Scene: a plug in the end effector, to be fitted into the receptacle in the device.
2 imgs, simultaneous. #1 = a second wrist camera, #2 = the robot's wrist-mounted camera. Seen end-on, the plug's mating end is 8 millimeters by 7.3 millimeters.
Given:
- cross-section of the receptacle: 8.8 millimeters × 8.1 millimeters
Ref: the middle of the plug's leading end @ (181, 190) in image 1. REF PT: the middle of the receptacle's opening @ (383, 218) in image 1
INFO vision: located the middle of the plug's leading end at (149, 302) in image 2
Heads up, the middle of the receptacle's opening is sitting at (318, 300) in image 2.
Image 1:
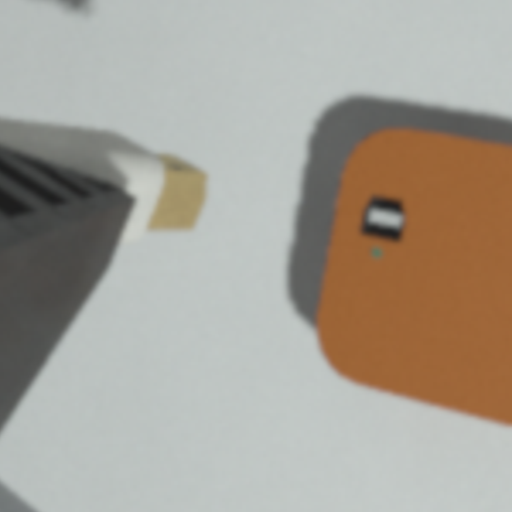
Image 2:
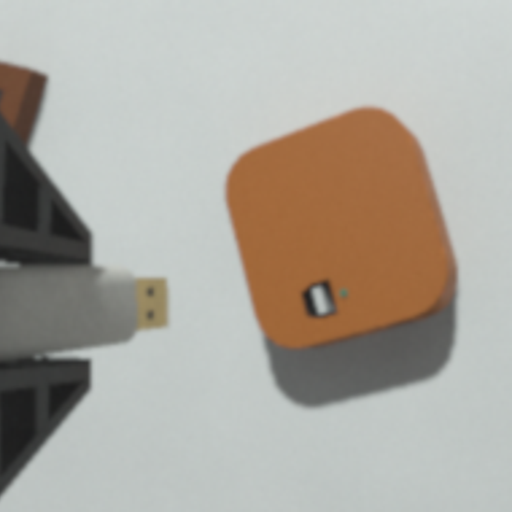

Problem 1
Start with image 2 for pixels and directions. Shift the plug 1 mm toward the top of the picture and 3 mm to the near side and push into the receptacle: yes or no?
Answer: No. Tilt the plug's tail end 2° toward the top of the picture, pivoting on its tip. Twist it 16° counterclockwise, as seen from its tail end. Then make that move, and push it straight in.
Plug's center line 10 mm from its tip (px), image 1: (132, 188)
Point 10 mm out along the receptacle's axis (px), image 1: (364, 218)
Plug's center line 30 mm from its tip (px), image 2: (28, 310)
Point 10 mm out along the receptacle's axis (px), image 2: (304, 299)
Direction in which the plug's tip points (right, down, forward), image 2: [0.46, -0.07, 0.89]
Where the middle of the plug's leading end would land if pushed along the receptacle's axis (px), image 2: (306, 305)
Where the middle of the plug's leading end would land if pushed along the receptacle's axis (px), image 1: (384, 200)

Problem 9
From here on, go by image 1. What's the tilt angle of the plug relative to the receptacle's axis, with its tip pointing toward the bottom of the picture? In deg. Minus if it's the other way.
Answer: 0
